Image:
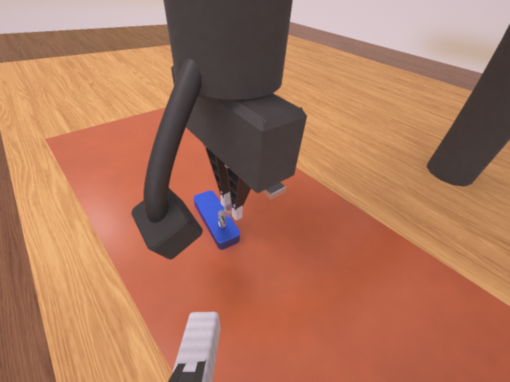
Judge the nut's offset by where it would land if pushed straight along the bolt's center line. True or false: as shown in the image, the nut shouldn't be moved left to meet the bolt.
False
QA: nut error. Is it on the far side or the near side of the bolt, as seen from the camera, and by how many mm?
Near side, 3 mm
